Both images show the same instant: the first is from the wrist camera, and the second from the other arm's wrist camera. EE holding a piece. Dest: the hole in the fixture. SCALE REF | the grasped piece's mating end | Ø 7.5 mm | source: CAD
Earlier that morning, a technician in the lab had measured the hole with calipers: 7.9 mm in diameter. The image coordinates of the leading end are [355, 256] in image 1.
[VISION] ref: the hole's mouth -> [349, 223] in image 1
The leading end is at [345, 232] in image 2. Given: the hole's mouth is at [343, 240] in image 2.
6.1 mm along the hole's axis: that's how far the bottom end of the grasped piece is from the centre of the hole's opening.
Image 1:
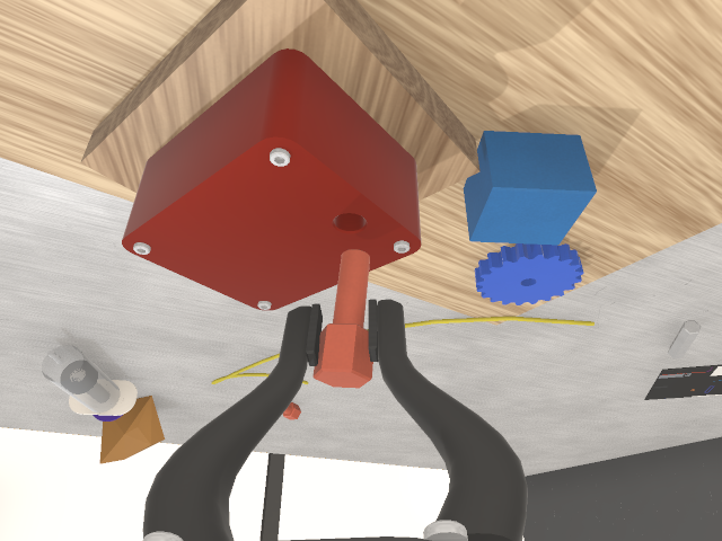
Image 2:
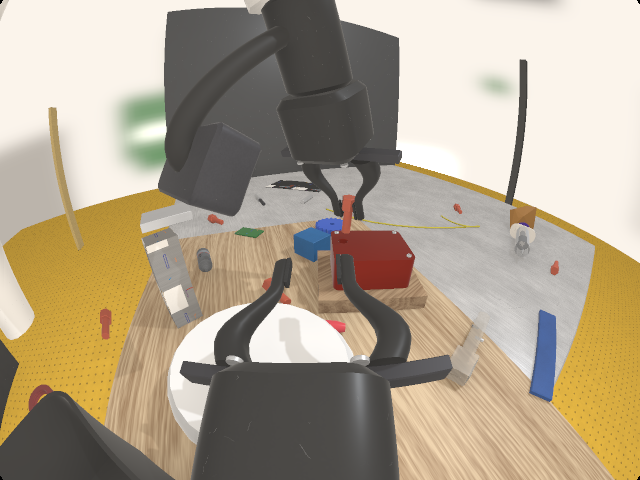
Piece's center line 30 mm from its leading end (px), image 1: [343, 366]
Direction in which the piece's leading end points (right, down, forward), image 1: [0.09, -0.86, 0.50]
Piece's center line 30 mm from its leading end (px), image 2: [349, 200]
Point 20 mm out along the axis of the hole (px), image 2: [344, 220]
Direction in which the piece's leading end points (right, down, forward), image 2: [-0.07, 0.87, 0.49]
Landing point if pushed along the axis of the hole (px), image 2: [345, 238]
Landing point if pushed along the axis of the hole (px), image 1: [356, 237]

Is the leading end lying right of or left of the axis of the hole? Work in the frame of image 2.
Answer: Right

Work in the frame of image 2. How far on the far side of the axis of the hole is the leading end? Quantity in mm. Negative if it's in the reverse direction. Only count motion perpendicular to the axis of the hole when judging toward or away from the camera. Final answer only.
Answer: 5.9

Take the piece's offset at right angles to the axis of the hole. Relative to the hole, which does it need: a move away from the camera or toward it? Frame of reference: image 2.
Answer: toward

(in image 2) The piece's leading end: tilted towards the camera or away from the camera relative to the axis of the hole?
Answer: Away

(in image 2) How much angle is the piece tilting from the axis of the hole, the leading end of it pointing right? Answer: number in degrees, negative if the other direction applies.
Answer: -4
